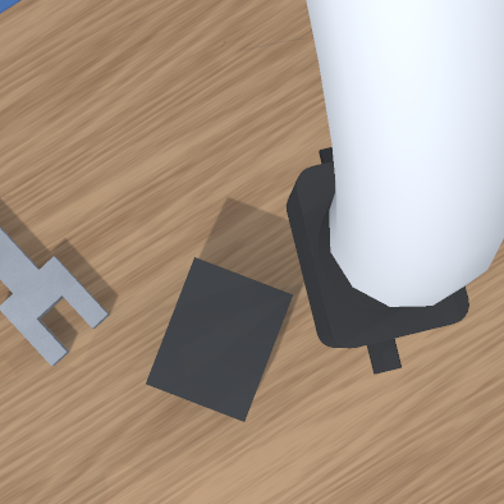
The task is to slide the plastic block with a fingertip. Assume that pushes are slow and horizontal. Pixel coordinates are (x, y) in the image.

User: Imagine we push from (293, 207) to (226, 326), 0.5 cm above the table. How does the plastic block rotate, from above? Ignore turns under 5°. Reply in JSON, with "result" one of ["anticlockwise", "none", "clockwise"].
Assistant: {"result": "none"}
